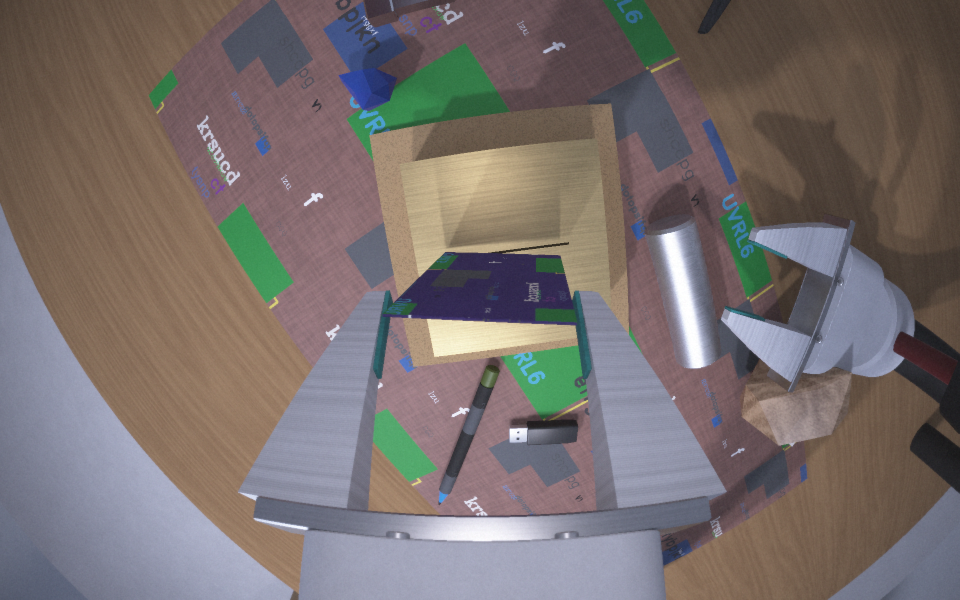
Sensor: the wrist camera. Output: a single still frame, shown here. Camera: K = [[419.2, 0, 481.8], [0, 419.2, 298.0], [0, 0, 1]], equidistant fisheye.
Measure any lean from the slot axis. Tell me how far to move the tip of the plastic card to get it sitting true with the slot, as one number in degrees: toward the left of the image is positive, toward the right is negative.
7°

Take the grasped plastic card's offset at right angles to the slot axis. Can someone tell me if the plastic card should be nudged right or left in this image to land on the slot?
It should be nudged right.

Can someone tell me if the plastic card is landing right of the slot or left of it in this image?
It's landing left of it.

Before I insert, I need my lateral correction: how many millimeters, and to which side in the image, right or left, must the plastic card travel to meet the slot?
5.7 mm, right

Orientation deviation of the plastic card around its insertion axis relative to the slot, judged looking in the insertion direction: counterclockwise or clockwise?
clockwise
